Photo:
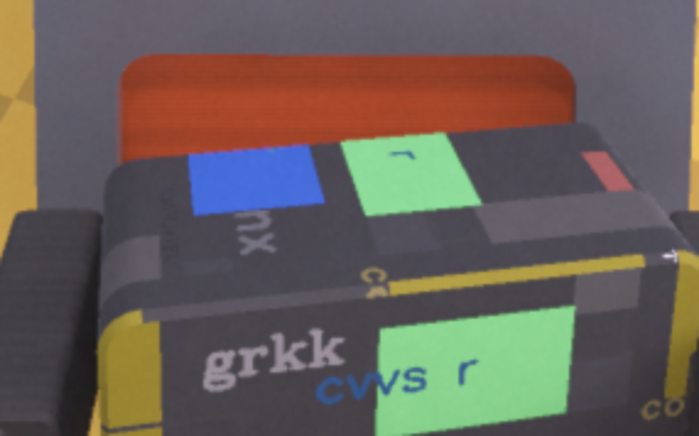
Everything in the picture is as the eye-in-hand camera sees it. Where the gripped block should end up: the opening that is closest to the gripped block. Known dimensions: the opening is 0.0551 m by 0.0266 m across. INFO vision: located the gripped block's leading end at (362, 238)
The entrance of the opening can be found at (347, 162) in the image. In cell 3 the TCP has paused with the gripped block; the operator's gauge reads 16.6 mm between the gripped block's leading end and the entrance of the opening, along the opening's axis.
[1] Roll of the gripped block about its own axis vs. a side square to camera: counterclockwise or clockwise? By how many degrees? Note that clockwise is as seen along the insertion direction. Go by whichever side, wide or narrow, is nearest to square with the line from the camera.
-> Clockwise, 17°

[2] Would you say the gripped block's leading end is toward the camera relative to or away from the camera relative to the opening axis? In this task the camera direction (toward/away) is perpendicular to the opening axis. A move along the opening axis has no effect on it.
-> Away

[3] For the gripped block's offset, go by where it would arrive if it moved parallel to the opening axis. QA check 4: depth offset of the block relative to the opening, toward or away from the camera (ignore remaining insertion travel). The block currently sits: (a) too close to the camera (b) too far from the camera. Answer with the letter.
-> b

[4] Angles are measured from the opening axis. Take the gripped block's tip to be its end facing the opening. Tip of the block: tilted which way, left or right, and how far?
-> 11° to the left

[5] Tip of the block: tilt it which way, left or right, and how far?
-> 11° to the right

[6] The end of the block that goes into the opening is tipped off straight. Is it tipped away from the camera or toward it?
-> toward

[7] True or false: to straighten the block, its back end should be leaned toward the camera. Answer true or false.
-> true

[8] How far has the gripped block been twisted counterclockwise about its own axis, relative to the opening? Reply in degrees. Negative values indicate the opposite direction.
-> 0
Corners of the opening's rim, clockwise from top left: (116, 53), (577, 55), (572, 269), (118, 268)
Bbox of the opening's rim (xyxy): [116, 53, 577, 269]
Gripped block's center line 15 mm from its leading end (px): (394, 335)
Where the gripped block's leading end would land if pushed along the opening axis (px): (360, 176)
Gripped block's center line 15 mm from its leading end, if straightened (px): (364, 312)
